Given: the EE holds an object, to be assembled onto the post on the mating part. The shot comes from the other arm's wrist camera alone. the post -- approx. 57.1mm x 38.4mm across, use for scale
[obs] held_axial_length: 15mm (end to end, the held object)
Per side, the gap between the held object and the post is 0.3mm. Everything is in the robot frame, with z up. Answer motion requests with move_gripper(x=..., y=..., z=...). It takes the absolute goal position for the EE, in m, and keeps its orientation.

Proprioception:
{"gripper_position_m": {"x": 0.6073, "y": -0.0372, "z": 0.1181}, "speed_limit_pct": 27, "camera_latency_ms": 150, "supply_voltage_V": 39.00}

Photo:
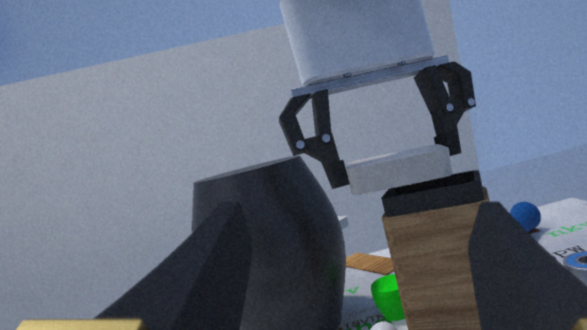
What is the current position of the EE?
{"x": 0.6073, "y": -0.0372, "z": 0.1181}

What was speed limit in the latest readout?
27%
